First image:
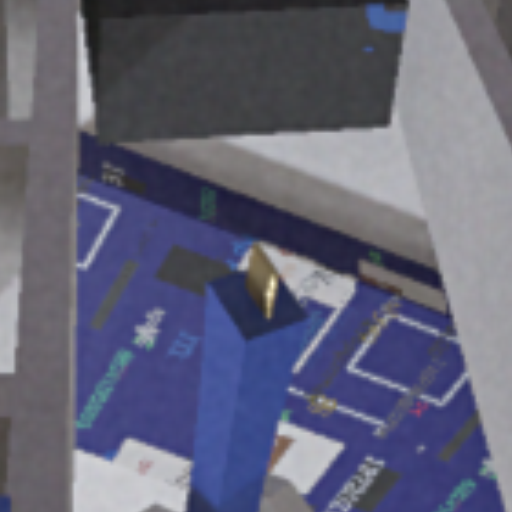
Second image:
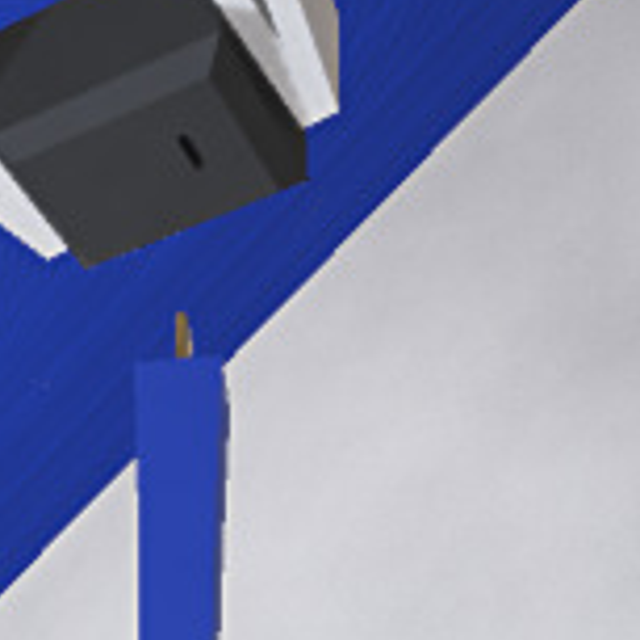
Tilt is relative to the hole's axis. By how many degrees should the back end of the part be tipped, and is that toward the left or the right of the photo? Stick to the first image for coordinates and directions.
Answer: 2°, toward the right.
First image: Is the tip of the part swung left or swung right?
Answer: It's swung right.
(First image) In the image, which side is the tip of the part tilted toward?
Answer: Right
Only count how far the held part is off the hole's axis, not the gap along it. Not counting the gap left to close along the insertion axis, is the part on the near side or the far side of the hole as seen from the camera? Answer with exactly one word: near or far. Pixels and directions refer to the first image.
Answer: near
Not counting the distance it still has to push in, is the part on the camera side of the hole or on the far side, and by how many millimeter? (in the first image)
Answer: On the camera side, 2.0 mm.
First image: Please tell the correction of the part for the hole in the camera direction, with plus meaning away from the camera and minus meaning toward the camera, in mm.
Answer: +2.0 mm
